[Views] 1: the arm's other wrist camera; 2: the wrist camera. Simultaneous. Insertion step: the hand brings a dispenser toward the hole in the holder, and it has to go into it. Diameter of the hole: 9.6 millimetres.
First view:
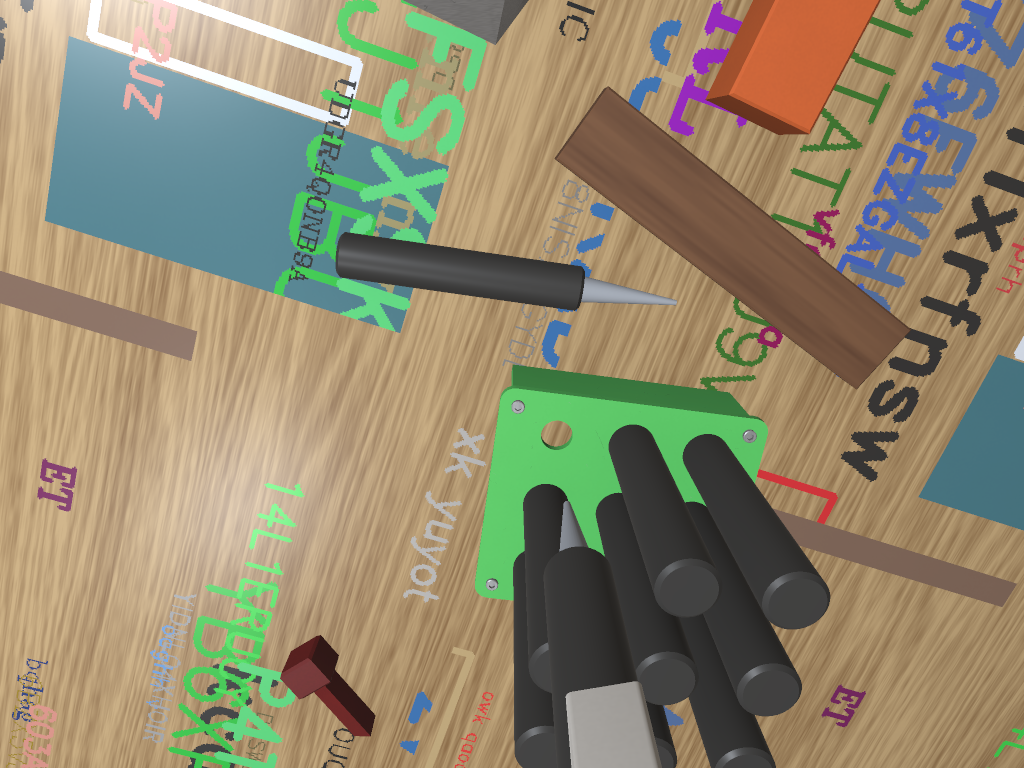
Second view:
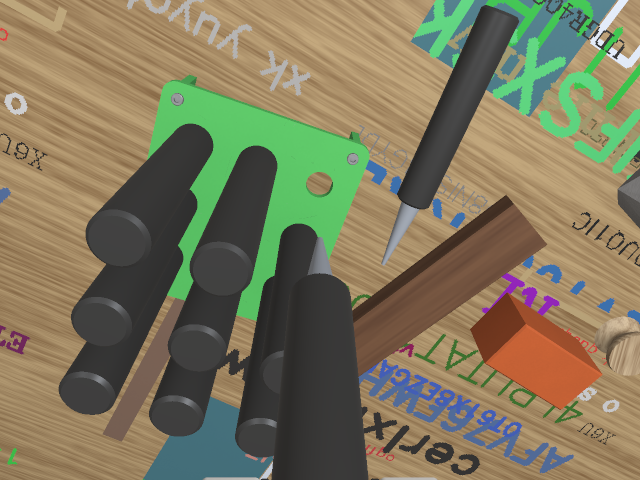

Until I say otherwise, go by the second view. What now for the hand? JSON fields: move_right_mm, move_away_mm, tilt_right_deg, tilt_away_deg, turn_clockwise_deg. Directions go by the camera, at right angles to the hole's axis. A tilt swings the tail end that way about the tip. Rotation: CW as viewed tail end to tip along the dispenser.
{"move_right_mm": -0.3, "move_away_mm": 0.1, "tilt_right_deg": 0, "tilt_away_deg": 0, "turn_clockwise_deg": 0}
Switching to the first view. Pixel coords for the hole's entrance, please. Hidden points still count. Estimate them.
[556, 435]
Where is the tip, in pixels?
[567, 503]
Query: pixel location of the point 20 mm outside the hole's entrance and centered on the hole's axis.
[561, 463]
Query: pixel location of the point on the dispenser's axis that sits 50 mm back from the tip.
[586, 635]
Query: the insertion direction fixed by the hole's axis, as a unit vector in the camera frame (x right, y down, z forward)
[0.00, -0.31, 0.95]
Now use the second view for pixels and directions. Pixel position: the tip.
[319, 239]
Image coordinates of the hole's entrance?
[319, 184]
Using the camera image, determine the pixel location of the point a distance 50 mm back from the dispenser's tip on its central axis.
[319, 351]
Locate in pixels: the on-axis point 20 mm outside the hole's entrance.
[319, 206]
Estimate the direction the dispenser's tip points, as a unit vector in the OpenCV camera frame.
[0.00, -0.44, 0.90]
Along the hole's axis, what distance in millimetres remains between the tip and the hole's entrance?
44 mm
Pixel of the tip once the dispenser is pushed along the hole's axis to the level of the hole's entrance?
[320, 184]
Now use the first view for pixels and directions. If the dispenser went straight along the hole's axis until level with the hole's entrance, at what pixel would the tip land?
[556, 434]
